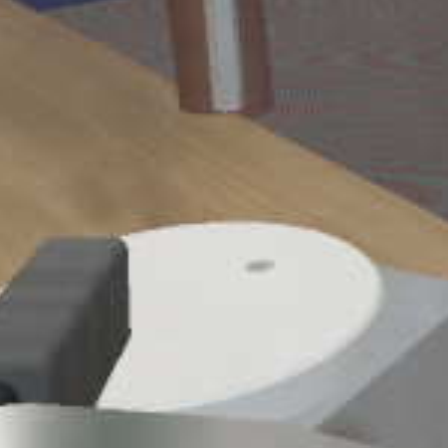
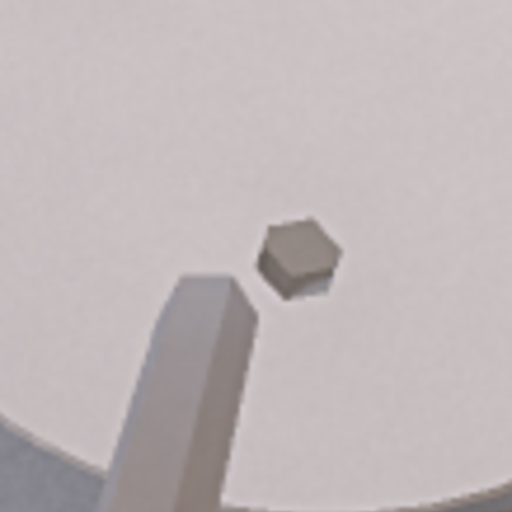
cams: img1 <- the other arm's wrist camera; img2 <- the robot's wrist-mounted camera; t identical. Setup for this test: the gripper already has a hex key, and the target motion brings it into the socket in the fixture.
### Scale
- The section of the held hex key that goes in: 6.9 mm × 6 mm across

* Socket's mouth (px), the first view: (260, 266)
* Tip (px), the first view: (229, 108)
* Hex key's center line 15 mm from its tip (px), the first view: (223, 42)
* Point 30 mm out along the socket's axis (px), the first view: (246, 145)
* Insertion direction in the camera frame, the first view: [0.07, 0.96, 0.25]
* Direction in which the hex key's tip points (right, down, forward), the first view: [0.05, 0.98, 0.21]
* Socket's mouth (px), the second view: (298, 259)
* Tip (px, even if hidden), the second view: (209, 315)
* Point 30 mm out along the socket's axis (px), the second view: (270, 359)
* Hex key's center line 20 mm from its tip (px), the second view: (182, 413)
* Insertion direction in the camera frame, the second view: [-0.04, -0.19, 0.98]
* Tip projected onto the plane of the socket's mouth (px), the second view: (258, 184)
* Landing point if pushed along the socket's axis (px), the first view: (248, 278)
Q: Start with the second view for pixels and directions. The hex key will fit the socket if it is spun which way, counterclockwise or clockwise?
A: counterclockwise
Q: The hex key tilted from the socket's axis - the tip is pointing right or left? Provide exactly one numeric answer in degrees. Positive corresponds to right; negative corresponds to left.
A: -1
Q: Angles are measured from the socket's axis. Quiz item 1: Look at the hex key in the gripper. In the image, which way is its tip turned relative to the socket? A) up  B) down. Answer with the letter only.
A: A
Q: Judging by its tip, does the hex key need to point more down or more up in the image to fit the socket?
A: down
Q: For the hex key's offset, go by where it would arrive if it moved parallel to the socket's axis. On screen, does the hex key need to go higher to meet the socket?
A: No
